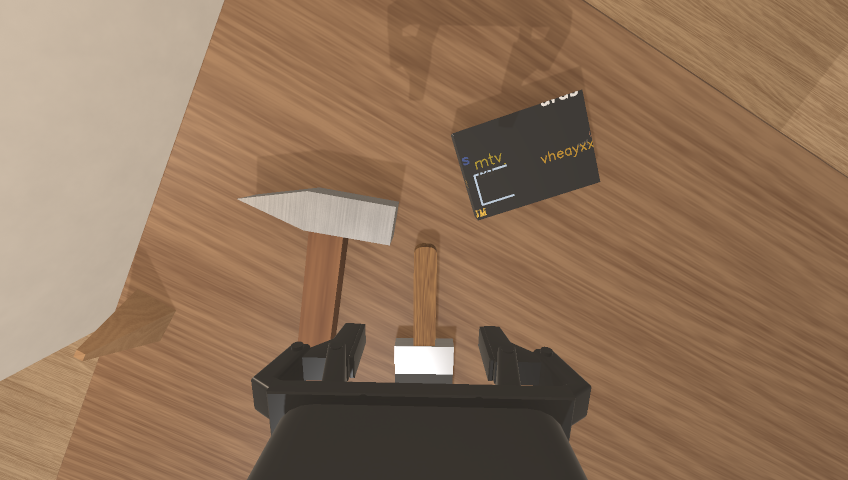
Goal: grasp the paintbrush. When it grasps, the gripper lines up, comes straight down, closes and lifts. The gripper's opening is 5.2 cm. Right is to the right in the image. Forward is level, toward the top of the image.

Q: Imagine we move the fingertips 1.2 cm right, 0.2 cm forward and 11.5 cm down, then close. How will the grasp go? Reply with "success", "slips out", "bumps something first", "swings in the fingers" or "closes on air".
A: success

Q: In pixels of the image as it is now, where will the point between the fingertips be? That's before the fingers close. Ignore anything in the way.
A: (438, 256)

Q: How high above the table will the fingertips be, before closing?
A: 0.5 cm
